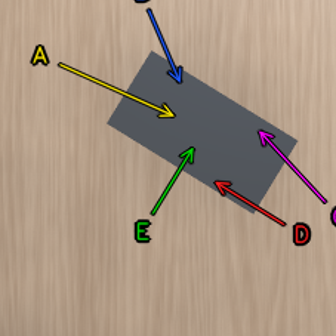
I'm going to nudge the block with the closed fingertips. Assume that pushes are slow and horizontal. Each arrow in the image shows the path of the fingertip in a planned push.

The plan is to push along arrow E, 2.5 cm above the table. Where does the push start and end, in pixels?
From (152, 213) to (192, 149)

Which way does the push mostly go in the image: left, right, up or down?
up

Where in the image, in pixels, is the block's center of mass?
(199, 129)

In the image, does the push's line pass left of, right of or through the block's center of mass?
Through it

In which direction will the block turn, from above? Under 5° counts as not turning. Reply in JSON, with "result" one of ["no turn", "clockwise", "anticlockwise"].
{"result": "no turn"}
